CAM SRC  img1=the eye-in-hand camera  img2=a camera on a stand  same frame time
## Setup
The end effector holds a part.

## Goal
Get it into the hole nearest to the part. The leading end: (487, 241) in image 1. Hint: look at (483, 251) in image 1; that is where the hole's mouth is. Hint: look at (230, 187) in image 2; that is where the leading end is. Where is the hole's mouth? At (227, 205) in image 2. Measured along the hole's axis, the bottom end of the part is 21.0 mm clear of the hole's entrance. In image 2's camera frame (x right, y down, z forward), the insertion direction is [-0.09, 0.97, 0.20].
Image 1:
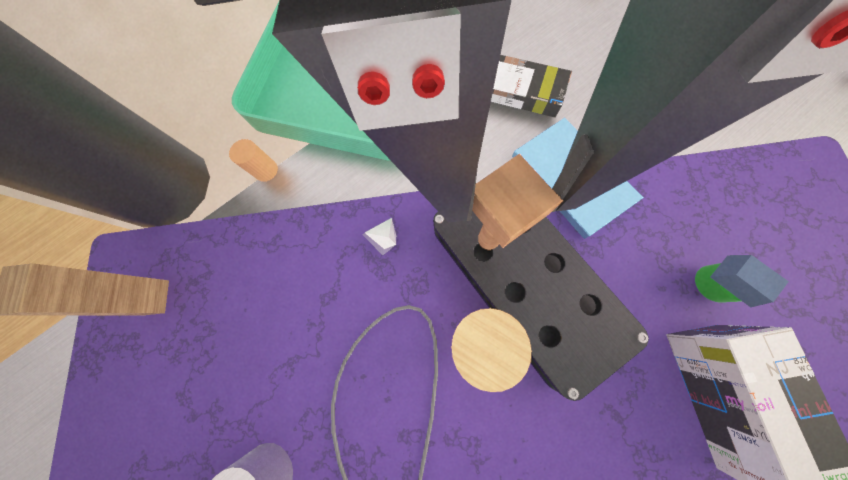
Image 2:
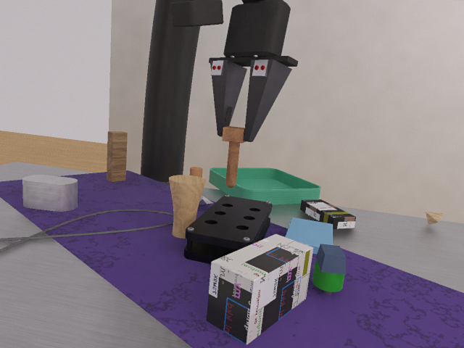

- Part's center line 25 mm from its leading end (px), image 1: (494, 228)
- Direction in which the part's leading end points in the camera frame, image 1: [0.07, 0.25, 0.97]
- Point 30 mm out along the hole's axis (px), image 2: (230, 180)
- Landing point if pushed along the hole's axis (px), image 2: (228, 204)
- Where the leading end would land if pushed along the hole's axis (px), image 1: (483, 249)
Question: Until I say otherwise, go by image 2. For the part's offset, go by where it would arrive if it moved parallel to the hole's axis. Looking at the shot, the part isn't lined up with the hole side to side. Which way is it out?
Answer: Right
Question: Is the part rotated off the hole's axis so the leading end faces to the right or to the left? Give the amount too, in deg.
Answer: 0°
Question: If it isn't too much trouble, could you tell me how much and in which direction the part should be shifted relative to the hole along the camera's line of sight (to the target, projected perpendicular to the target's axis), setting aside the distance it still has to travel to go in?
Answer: 1 mm toward the camera
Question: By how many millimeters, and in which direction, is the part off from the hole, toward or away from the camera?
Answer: 1 mm away from the camera
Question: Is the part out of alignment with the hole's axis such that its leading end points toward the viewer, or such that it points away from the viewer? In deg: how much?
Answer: 0°
